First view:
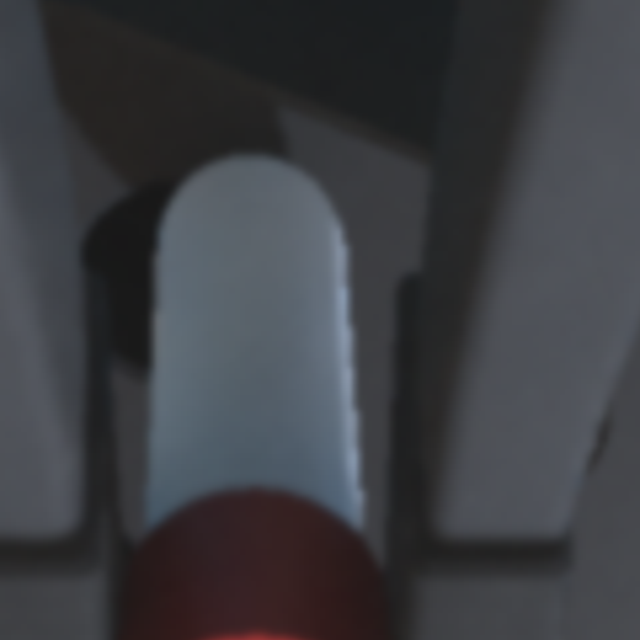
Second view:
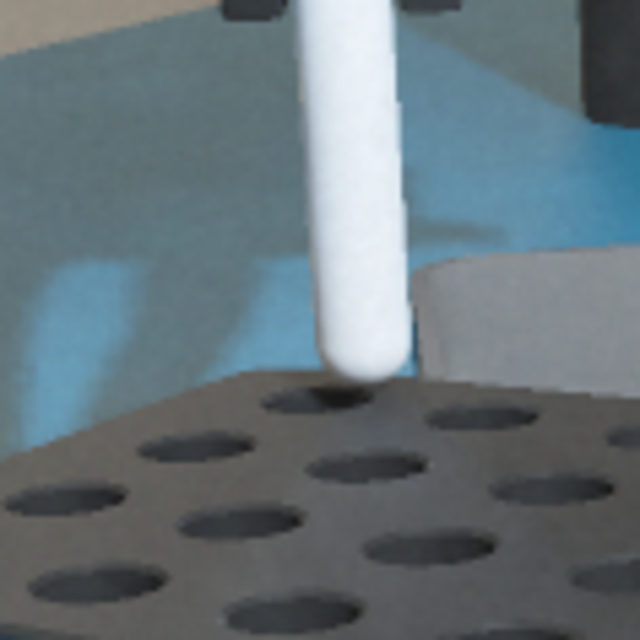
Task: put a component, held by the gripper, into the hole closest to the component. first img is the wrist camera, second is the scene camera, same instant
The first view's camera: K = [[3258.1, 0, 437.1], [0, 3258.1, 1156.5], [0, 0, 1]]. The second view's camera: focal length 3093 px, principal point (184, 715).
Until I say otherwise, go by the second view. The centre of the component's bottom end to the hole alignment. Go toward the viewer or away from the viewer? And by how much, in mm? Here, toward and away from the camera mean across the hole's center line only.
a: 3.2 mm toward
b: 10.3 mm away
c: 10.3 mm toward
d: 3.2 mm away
a
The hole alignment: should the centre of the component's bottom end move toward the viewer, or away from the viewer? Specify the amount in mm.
3.2 mm toward
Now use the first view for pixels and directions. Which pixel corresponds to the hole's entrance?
(173, 285)
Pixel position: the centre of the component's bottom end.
(250, 216)
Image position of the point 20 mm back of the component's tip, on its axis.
(252, 368)
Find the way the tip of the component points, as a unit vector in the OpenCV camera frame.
[-0.05, -0.62, 0.79]
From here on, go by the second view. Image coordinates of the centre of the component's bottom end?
(365, 384)
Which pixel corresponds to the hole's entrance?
(316, 399)
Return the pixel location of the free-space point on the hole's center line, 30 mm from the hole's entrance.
(298, 118)
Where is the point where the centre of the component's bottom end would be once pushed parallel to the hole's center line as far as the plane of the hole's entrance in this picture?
(365, 389)
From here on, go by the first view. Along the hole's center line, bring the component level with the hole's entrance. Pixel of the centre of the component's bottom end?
(250, 213)
